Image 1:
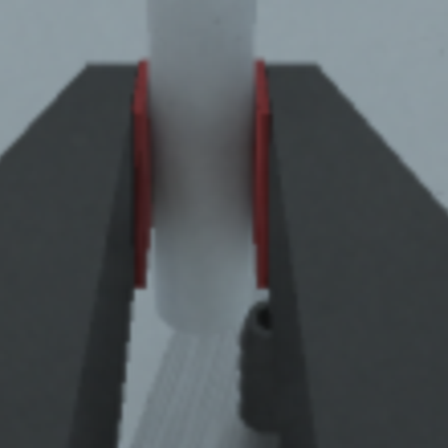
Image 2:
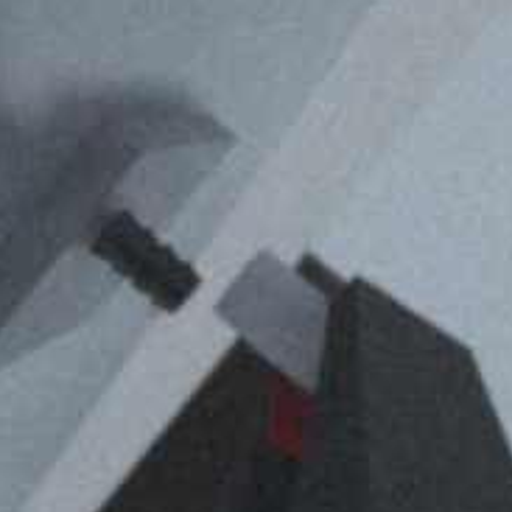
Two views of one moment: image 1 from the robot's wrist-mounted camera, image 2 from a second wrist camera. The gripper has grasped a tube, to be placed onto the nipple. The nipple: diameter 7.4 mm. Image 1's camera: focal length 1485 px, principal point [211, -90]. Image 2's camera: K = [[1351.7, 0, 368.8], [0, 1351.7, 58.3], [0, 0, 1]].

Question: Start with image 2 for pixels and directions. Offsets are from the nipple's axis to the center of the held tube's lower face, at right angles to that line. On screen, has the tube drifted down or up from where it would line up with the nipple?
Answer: Up
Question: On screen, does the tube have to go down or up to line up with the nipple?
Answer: Down
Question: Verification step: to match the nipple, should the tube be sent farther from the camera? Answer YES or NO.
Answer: YES
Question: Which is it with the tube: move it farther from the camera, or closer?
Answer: Move it farther from the camera, 5.0 mm.
